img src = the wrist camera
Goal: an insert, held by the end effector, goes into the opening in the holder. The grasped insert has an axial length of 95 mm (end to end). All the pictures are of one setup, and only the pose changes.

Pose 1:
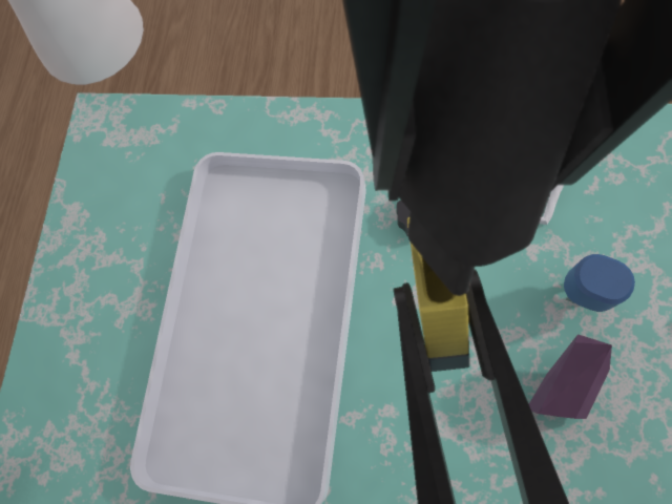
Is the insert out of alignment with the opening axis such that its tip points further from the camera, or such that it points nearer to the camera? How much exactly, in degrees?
nearer, 2.8 degrees
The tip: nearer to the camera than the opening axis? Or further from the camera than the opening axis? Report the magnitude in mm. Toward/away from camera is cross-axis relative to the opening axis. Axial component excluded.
nearer, 3.7 mm
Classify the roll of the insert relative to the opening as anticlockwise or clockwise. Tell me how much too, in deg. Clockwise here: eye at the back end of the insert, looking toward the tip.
anticlockwise, 26.3 degrees
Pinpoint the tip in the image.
(436, 263)
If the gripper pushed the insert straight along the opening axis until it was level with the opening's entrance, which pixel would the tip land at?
(437, 267)

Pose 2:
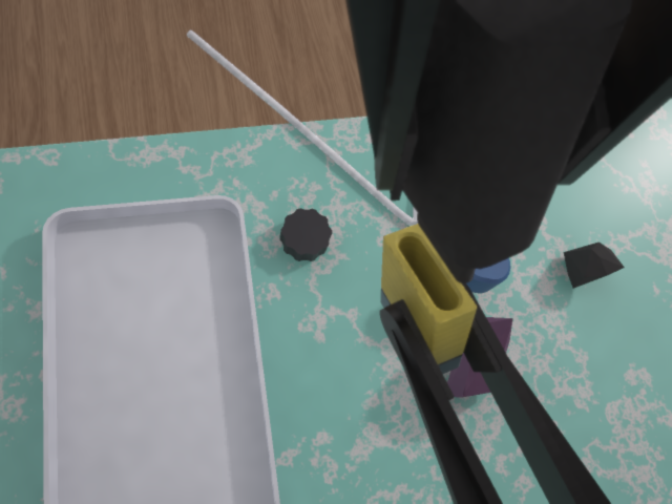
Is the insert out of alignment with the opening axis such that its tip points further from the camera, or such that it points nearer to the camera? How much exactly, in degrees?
further, 5.0 degrees
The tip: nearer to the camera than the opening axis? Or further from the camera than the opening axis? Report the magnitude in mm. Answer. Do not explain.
further, 3.1 mm
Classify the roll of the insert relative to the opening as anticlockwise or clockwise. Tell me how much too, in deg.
anticlockwise, 1.1 degrees
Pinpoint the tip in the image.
(443, 248)
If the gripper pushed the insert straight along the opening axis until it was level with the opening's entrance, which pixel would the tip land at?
(440, 264)
